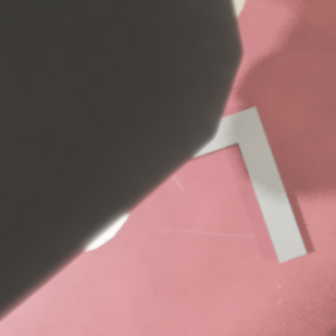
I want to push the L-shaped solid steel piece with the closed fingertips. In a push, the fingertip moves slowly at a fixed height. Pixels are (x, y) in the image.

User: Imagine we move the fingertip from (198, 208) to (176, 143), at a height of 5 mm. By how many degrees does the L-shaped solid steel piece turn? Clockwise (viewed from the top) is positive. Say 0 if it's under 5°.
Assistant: 20

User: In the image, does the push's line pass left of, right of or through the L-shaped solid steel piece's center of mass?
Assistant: Left of it

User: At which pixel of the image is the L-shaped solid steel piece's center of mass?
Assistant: (244, 170)

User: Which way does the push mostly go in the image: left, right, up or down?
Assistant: up
